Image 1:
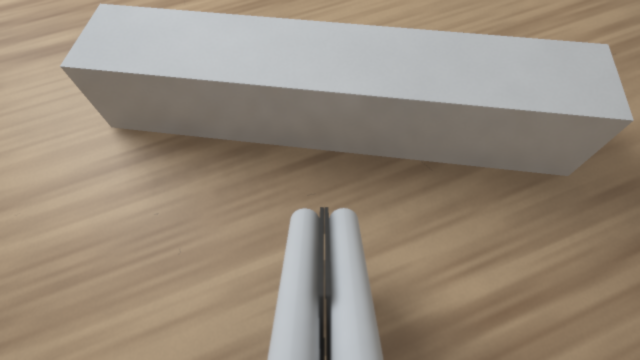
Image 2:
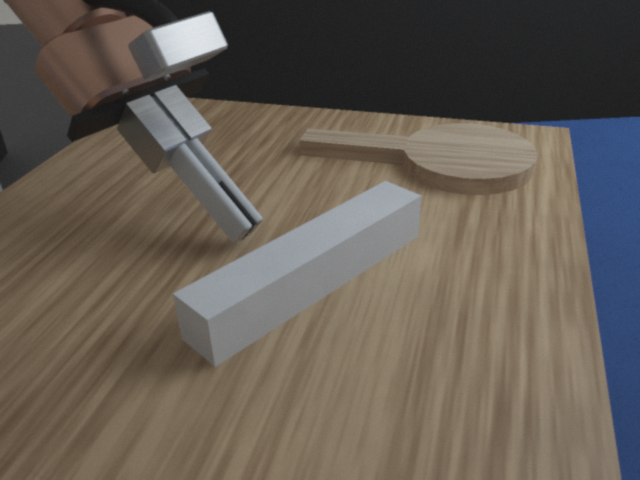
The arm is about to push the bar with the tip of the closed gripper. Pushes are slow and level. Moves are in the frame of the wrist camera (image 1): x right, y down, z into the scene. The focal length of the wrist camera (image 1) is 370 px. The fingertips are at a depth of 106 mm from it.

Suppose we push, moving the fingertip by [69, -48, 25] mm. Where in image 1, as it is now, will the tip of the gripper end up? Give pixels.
[518, 94]

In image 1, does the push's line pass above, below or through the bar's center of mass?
Below it

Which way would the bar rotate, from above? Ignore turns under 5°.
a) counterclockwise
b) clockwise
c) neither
a
